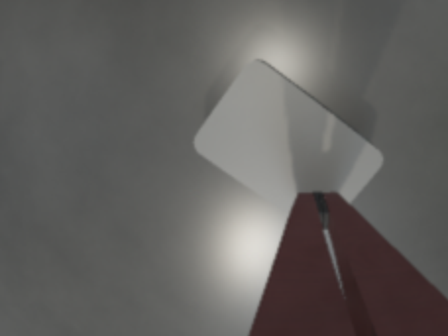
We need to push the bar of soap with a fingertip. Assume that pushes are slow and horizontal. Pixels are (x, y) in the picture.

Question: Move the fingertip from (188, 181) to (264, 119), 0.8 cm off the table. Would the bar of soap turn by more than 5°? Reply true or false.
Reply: true
